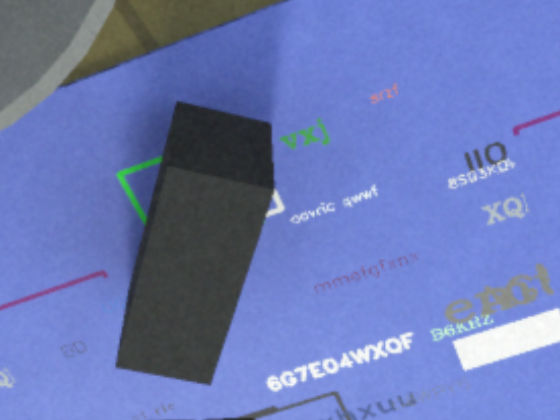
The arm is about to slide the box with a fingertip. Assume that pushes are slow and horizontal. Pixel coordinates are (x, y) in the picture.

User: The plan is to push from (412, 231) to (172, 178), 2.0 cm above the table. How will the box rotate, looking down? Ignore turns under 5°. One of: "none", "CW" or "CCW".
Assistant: CCW
